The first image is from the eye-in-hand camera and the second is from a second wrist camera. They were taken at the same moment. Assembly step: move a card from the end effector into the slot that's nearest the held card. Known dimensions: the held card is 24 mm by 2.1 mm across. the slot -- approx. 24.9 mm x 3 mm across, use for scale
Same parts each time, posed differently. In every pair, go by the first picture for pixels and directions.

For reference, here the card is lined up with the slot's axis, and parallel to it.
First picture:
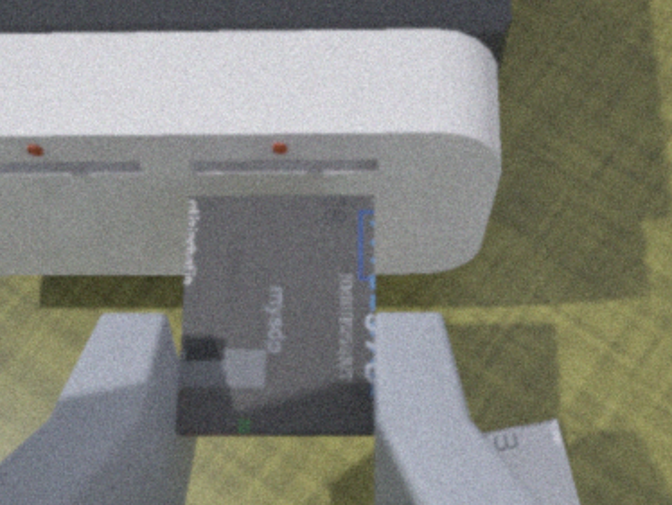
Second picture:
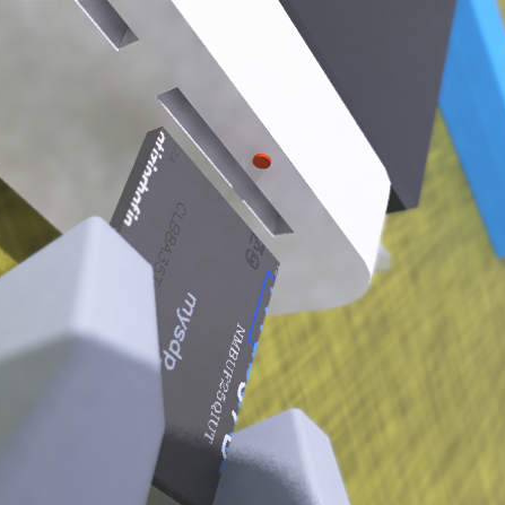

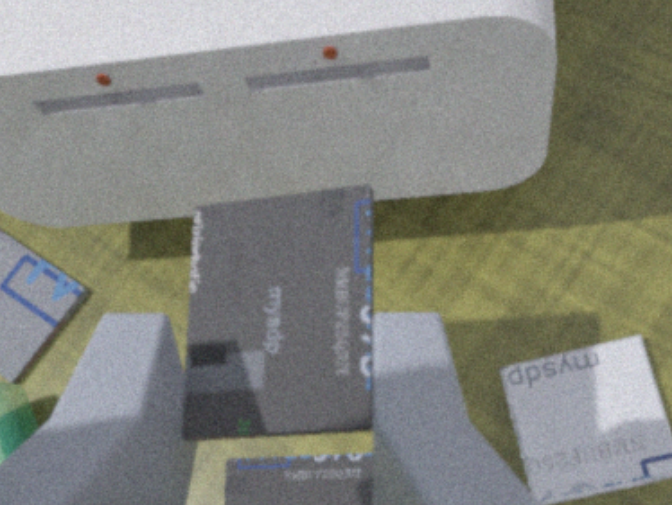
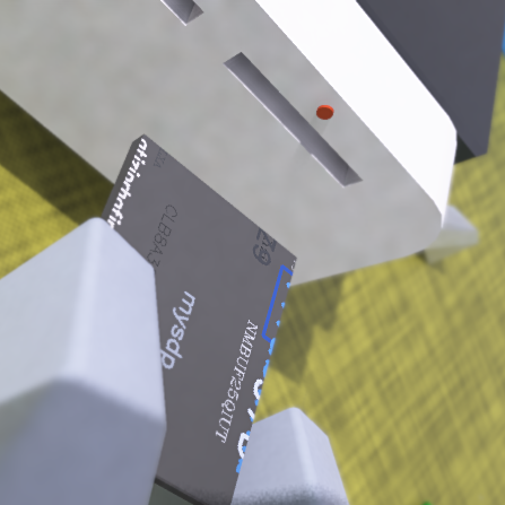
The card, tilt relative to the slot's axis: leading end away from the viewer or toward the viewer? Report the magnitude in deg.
0°
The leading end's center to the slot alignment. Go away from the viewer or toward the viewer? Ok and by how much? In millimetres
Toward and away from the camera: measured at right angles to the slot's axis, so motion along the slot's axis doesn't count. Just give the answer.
2 mm toward
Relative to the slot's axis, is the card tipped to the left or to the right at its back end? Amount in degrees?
0°
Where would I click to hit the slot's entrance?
[336, 74]
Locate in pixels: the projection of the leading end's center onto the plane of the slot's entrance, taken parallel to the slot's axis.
[286, 83]

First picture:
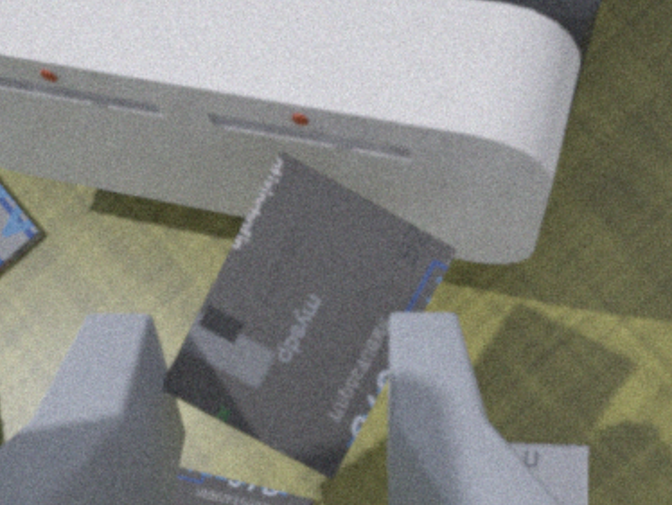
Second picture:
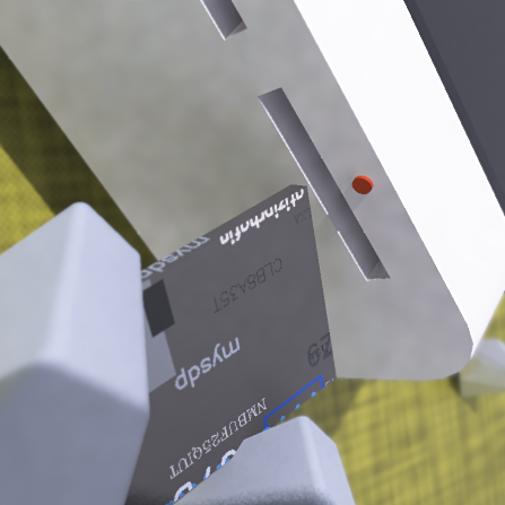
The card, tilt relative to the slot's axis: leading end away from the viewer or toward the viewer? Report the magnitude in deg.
12° toward
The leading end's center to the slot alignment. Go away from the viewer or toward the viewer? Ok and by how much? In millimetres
1 mm toward
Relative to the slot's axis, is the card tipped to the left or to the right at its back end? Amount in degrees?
13° left
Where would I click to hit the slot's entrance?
[307, 136]
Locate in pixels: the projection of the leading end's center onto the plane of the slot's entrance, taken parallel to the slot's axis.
[379, 162]

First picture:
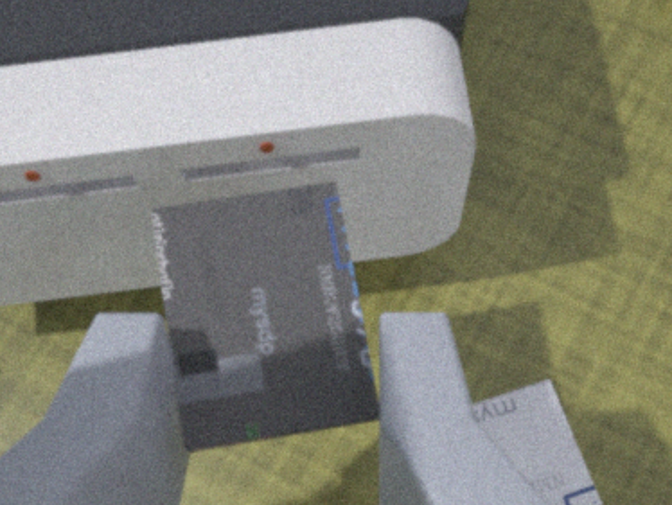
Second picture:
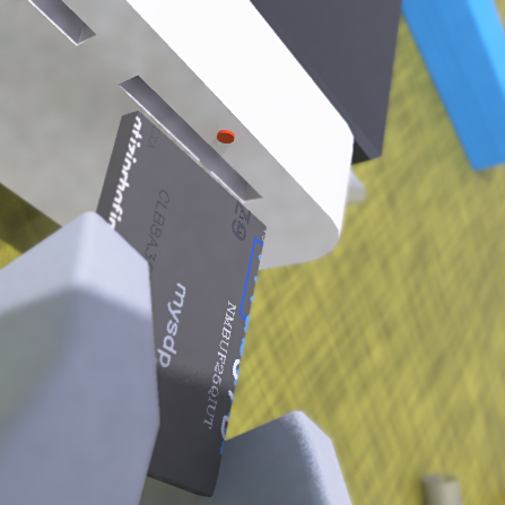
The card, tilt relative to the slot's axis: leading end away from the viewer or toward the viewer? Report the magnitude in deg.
2° toward
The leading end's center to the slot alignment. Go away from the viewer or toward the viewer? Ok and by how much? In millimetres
5 mm away
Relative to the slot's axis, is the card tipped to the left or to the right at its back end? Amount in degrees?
3° right
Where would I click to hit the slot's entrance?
[270, 165]
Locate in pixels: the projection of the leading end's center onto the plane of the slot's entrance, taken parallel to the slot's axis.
[239, 144]

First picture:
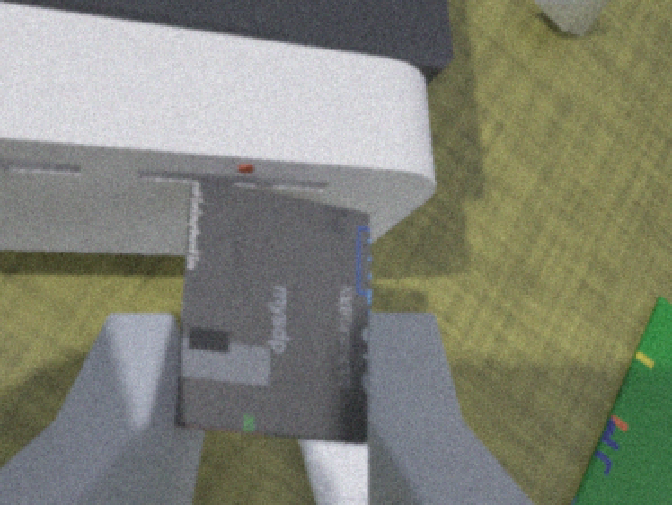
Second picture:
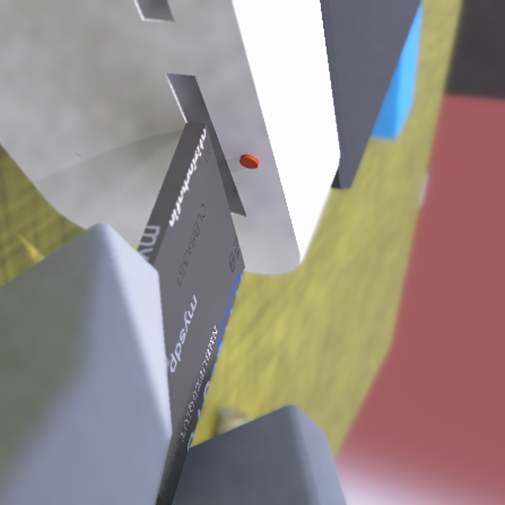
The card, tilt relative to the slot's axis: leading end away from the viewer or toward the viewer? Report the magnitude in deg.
10° away
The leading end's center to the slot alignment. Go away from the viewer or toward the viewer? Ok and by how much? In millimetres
1 mm toward
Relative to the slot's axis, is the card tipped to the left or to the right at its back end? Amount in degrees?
6° left
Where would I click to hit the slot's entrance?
[237, 180]
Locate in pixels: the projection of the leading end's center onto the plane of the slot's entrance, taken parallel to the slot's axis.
[282, 182]
